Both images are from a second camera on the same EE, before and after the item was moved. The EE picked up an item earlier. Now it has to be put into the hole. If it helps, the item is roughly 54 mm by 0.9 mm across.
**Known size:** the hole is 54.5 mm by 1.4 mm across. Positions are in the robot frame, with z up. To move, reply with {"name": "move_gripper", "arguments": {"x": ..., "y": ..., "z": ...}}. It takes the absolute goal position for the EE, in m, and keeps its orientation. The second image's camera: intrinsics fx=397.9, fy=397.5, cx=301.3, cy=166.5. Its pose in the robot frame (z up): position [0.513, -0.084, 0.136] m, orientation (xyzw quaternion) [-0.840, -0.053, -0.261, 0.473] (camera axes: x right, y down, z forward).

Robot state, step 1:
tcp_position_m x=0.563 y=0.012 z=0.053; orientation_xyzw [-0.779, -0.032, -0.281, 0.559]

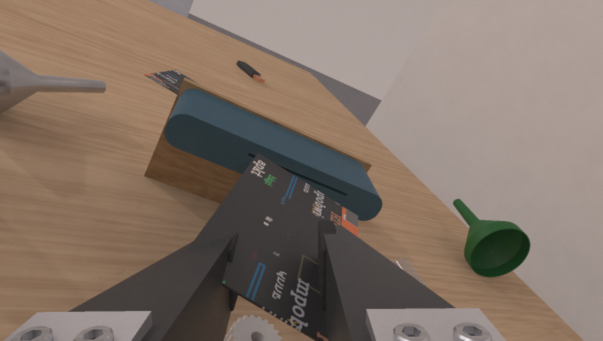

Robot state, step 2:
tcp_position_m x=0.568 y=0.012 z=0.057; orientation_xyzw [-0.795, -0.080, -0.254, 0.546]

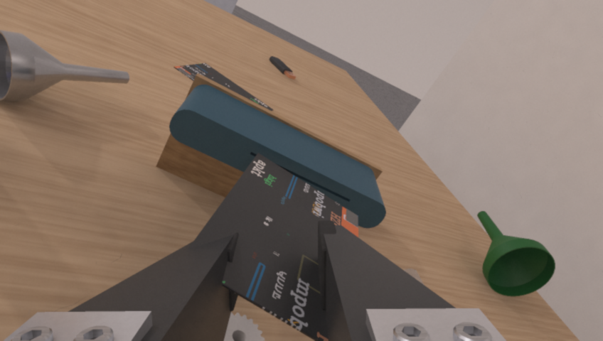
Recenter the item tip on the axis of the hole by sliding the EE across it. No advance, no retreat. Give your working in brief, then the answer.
Now at x=0.568 y=0.012 z=0.057
Move by x=-0.002 y=0.000 z=-0.003
x: 0.568 - 0.002 = 0.566
y: 0.012 + 0.000 = 0.012
z: 0.057 - 0.003 = 0.054
=> {"name": "move_gripper", "arguments": {"x": 0.566, "y": 0.012, "z": 0.054}}

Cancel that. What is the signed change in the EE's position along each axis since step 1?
x=0.005 y=0.000 z=0.004
